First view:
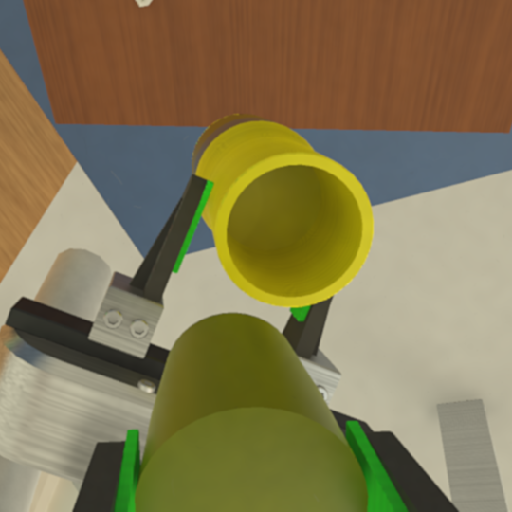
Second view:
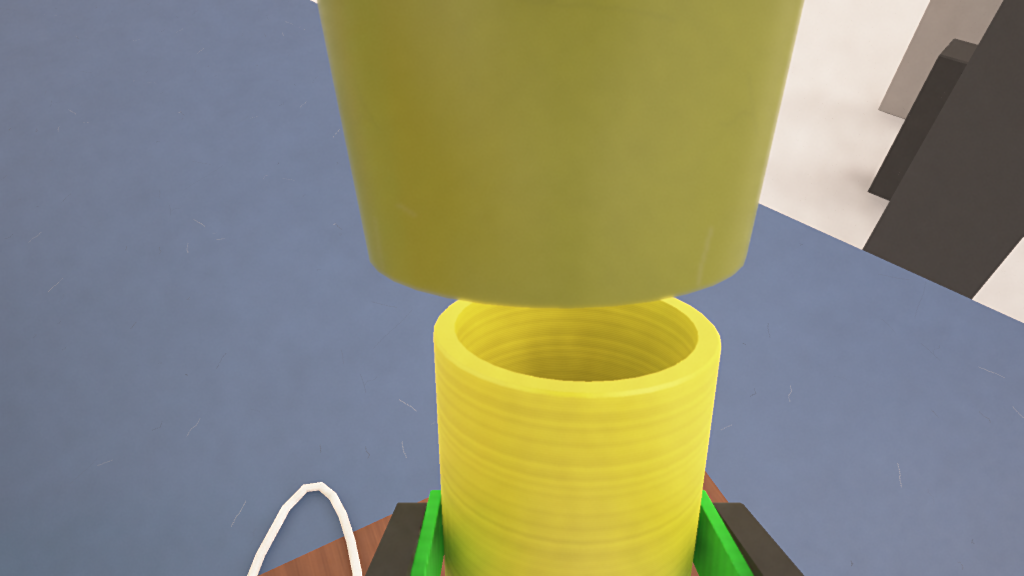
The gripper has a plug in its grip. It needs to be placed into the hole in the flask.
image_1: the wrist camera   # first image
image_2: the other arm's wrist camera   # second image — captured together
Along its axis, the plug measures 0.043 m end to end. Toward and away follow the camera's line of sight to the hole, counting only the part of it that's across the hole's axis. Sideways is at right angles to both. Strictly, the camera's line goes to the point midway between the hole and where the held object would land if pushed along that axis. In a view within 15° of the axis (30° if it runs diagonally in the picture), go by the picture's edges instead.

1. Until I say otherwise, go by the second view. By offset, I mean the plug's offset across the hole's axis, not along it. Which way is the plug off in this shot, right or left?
It's off to the left.
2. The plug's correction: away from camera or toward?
Away from the camera.
